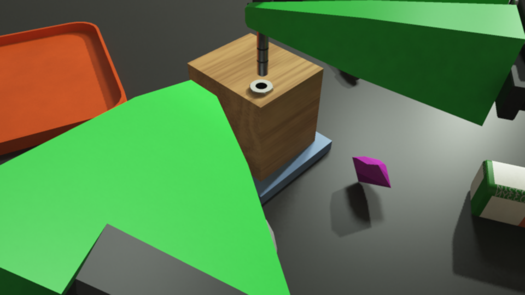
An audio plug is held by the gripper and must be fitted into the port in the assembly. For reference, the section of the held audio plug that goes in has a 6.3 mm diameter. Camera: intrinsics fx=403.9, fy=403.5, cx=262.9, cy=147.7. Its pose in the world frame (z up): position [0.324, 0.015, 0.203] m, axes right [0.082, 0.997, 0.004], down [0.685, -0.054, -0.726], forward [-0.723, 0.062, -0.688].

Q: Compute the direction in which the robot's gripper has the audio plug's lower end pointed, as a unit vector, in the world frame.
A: [0.02, 0.00, -1.00]
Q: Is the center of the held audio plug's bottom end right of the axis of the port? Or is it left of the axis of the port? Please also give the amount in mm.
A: Right, 0.7 mm
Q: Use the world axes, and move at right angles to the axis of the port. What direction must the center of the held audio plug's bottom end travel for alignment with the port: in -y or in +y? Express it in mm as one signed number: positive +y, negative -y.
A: -0.6
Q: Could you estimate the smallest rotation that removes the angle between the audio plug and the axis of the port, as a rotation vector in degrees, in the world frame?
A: [0, 1, 0]
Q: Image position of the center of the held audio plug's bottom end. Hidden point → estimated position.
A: (262, 74)
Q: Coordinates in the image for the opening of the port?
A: (261, 85)
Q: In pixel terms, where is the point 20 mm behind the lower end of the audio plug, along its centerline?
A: (262, 41)
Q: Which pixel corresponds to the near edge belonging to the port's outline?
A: (261, 89)
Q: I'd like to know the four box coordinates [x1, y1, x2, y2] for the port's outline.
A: [255, 82, 267, 89]
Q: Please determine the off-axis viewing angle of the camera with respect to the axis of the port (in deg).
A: 55 degrees
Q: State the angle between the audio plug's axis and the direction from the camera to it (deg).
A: 58 degrees
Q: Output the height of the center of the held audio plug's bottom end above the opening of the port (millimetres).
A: 7.7 mm
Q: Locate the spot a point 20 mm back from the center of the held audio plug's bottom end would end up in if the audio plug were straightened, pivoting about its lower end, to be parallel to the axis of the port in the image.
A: (262, 42)
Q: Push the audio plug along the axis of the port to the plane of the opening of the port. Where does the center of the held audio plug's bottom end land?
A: (262, 86)
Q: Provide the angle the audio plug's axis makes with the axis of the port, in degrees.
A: 1 degree
